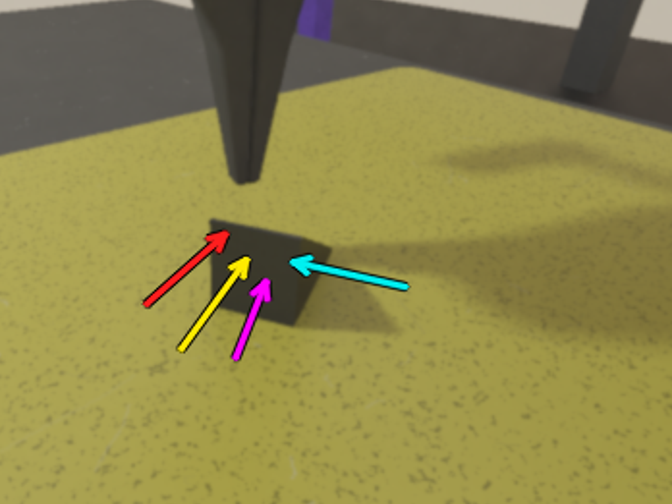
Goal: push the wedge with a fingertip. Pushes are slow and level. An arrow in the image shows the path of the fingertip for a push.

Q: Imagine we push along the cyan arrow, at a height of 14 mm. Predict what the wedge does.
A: It slides along with almost no turn.
